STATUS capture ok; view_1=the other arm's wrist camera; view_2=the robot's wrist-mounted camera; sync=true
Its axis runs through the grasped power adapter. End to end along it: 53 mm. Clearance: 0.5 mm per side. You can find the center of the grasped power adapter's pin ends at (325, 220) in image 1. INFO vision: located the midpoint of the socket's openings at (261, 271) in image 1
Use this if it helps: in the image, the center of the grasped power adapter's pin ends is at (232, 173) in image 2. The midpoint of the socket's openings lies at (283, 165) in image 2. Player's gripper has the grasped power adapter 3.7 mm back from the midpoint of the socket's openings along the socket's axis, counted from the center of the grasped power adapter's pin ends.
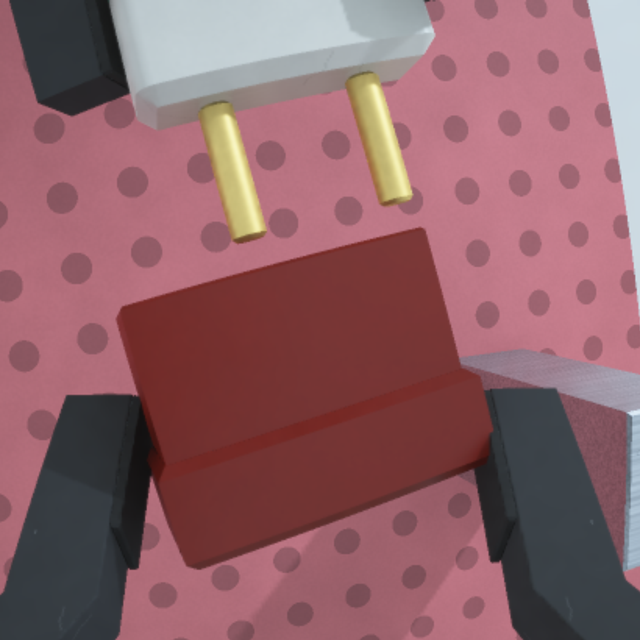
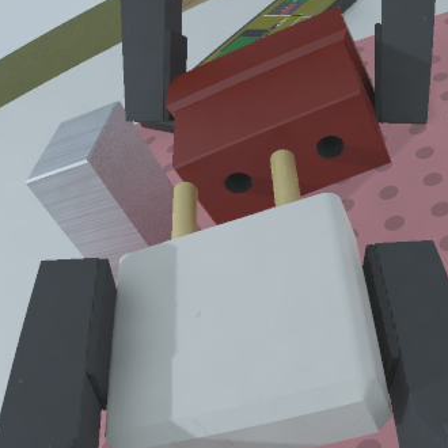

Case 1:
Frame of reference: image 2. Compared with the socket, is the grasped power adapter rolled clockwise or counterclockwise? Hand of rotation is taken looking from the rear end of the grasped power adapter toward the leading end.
clockwise

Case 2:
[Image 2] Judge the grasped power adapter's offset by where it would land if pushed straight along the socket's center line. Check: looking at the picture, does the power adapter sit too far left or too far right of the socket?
Too far left

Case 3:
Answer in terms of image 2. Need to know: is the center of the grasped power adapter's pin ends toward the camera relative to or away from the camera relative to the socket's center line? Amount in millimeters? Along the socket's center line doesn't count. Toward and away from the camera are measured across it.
2 mm toward

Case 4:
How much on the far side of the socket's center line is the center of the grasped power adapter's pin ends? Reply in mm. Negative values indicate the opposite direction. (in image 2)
-2

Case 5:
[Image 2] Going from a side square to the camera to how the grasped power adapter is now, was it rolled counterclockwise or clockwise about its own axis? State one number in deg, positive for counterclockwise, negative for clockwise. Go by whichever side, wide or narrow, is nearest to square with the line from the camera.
20

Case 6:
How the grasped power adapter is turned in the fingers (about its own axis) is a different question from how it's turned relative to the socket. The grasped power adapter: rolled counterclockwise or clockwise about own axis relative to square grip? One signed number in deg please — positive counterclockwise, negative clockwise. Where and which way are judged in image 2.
20

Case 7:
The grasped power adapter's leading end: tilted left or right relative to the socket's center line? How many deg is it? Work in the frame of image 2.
0°
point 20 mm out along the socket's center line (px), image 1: (221, 122)
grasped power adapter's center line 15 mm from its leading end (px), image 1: (293, 106)
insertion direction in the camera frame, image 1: [0.26, 0.95, 0.14]
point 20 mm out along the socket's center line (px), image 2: (294, 243)
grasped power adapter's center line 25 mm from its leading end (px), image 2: (238, 279)
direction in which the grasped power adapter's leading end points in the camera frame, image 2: [-0.06, -0.74, 0.67]
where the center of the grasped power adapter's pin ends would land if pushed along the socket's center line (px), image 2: (232, 160)
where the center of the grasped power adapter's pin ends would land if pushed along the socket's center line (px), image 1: (333, 249)
